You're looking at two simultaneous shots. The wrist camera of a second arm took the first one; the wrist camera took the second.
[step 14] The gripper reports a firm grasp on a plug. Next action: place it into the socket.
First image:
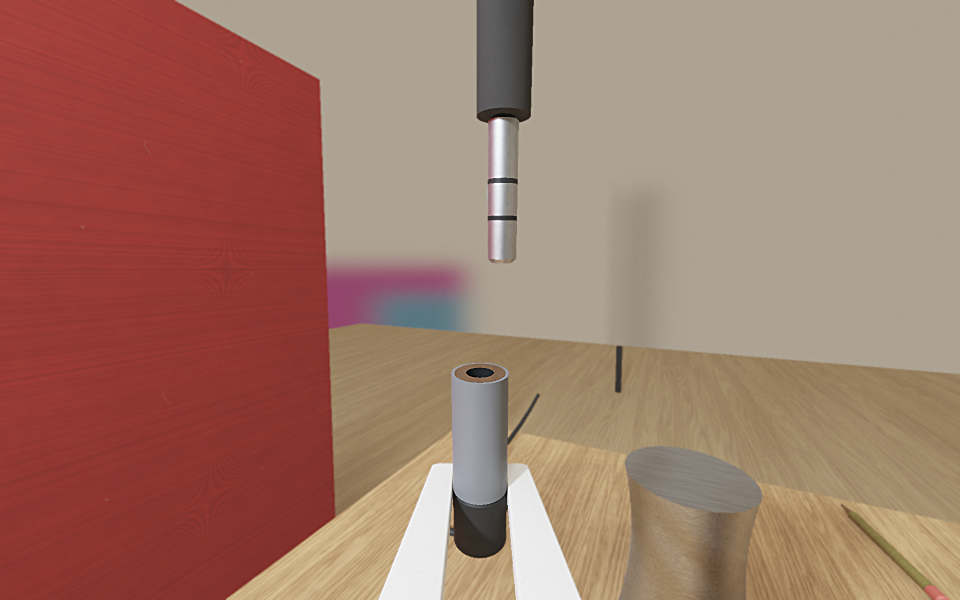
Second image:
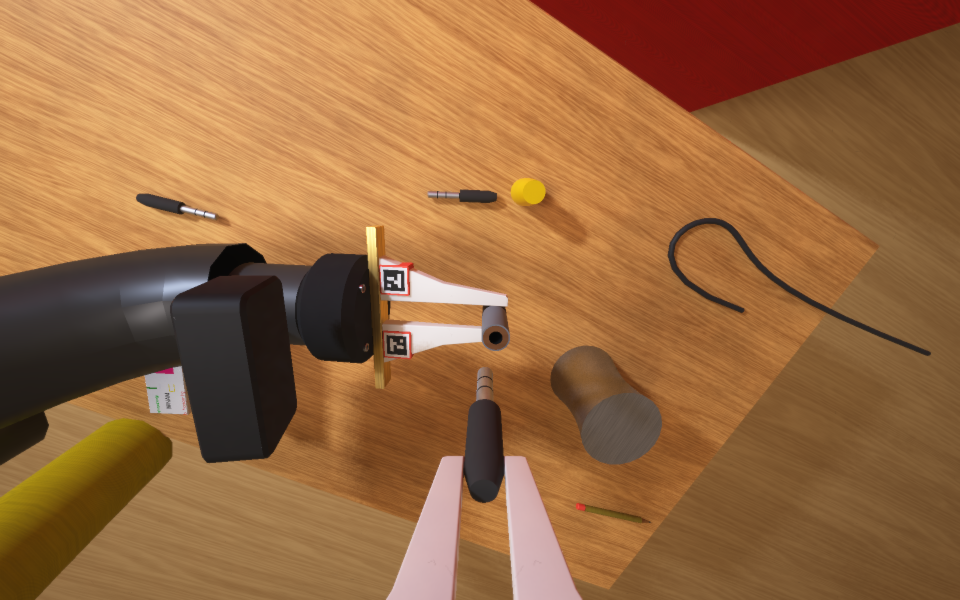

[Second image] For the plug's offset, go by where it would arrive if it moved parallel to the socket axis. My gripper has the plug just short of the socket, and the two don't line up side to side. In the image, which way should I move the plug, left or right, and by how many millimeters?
Right, 5.2 mm

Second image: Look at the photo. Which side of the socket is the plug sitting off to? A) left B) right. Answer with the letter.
A

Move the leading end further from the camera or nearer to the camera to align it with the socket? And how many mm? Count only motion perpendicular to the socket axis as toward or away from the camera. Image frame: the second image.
4.5 mm nearer

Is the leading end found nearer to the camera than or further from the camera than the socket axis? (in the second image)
further
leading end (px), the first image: (501, 262)
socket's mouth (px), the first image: (479, 372)
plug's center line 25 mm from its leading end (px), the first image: (503, 142)
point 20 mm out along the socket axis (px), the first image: (479, 292)
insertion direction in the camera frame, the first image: [0.00, 0.98, 0.18]
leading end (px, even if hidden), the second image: (485, 372)
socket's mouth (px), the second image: (495, 337)
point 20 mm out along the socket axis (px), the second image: (496, 355)
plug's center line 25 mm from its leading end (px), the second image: (484, 405)
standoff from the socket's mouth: 27.4 mm
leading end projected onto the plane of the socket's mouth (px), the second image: (485, 346)
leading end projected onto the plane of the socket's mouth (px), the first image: (500, 380)
